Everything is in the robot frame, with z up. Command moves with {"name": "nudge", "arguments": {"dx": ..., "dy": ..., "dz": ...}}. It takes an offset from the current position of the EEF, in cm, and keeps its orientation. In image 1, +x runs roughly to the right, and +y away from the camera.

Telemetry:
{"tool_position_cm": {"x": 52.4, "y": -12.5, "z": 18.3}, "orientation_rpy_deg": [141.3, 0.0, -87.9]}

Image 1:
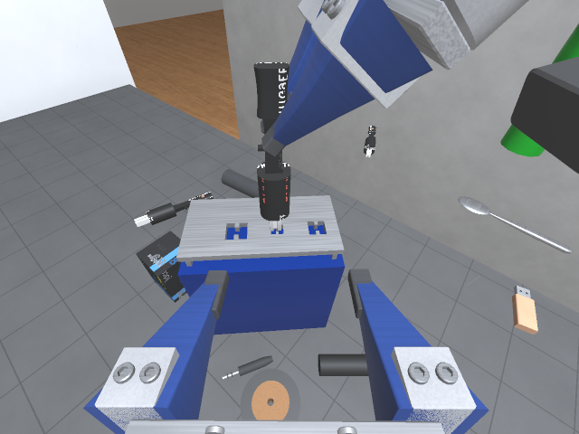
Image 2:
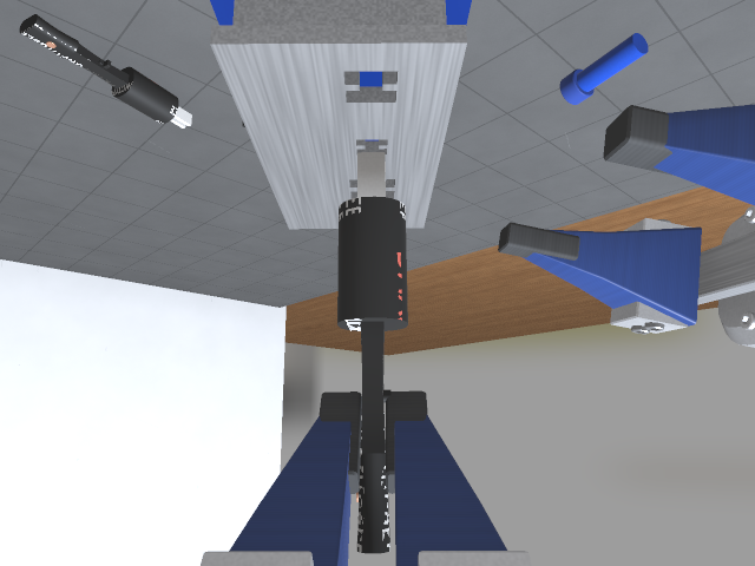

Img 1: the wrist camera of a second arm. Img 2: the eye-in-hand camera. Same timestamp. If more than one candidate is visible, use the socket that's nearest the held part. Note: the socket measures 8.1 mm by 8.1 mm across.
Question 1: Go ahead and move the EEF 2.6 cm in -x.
{"name": "nudge", "arguments": {"dx": -2.6, "dy": 0.0, "dz": 0.0}}
